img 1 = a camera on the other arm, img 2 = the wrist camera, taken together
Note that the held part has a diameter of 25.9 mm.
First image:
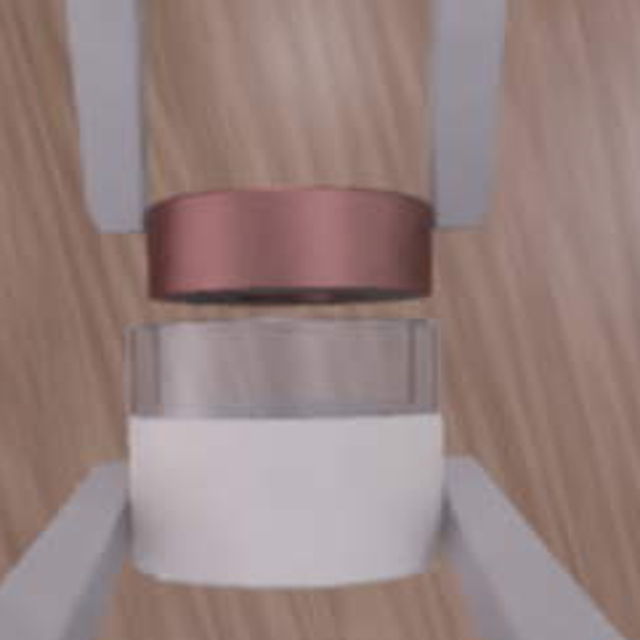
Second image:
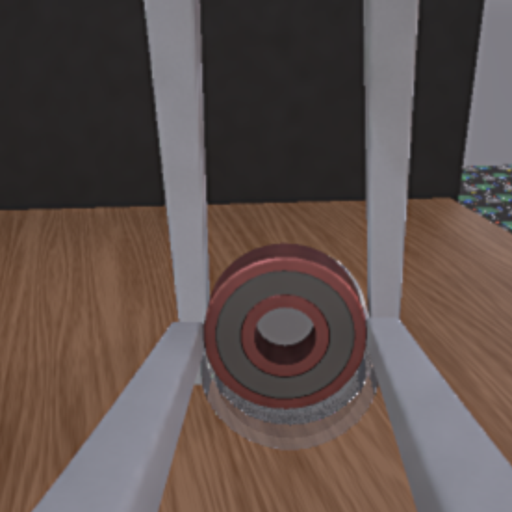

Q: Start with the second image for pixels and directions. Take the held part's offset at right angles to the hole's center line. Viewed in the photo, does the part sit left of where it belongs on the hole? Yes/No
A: Yes
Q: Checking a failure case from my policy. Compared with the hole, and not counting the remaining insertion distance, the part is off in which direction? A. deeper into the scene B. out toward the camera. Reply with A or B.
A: B
